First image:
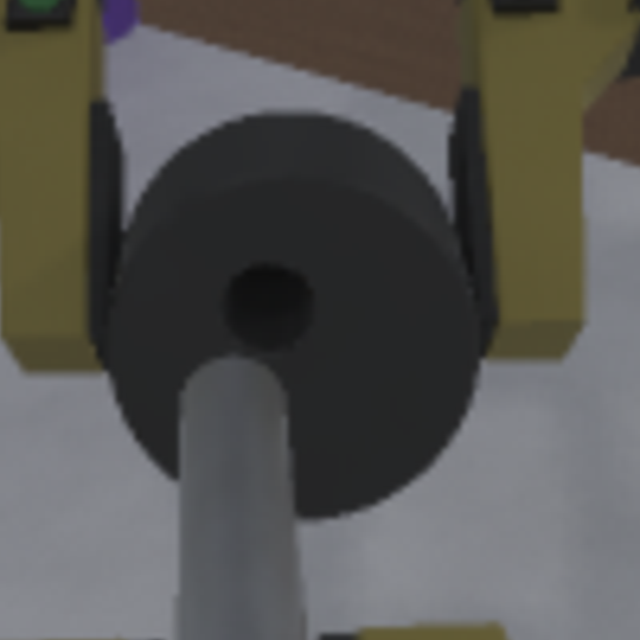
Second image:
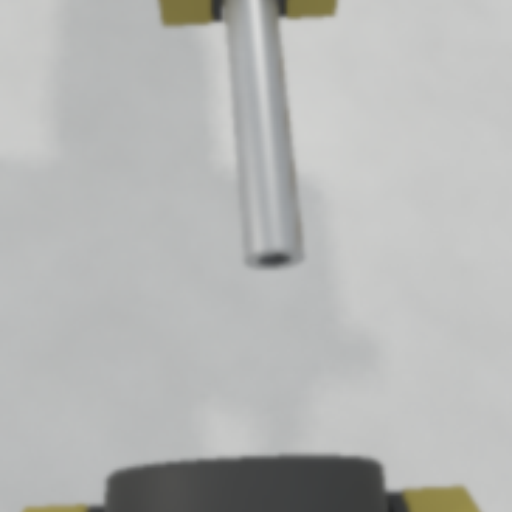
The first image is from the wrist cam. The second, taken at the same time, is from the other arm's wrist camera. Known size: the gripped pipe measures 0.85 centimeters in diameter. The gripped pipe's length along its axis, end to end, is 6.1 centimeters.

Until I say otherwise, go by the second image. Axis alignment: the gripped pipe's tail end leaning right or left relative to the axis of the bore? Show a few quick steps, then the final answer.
Tip at (274, 259)
30 mm back along its center line: (257, 75)
If it were straight, that would be at (263, 71)
The difference has a component of 6.4 px left
At about 6.55 px/mm, that's 6.4 / 6.55 = 1.0 mm
Its tail end leans asin(1.0 / 30) = 2° that way, so its tip points right
So: left

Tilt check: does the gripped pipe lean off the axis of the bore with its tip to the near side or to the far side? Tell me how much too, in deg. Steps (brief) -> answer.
Tip at (274, 259)
30 mm back along its center line: (257, 75)
If it were straight, that would be at (263, 71)
The difference has a component of 3.4 px to the far side
At about 3.36 px/mm, that's 3.4 / 3.36 = 1.0 mm
Its tail end leans asin(1.0 / 30) = 2° that way, so its tip points to the near side
So: near side, 2°

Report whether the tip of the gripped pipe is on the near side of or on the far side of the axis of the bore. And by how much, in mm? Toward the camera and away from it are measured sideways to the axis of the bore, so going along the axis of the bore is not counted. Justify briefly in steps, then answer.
The second image: tip at (274, 259), bore at (263, 464)
The first image: tip at (233, 404), bore at (267, 308)
Let g be the gap along the axis, d the offset away from the second image's camera, and s the offset to the right in the second image
s ≈ 2.9 mm
In the second image it looks 26.5 mm out along the axis: 1.0 g - 0.08 d = 26.5
In the first image it looks 7.6 mm out along the axis: 0.37 g + 0.93 d - 0.01 s = 7.6
Solving: g = 26.3 mm, d = -2.3 mm
So: near side, 2.3 mm
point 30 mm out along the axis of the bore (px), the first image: (269, 452)
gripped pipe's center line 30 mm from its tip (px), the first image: (241, 614)
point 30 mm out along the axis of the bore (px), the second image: (252, 241)
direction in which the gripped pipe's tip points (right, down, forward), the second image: [0.08, 0.90, -0.44]
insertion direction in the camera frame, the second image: [0.05, 0.91, -0.41]
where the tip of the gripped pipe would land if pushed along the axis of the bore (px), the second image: (286, 462)
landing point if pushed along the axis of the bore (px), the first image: (236, 285)

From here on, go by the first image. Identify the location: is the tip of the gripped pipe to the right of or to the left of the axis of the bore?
left

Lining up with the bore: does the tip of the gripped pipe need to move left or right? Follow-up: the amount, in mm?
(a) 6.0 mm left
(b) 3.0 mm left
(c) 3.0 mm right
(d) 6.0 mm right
c

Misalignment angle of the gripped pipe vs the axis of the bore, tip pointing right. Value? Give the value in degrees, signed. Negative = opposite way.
-2

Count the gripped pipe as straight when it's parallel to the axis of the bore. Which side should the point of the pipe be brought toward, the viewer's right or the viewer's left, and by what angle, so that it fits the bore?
The viewer's right, 2°
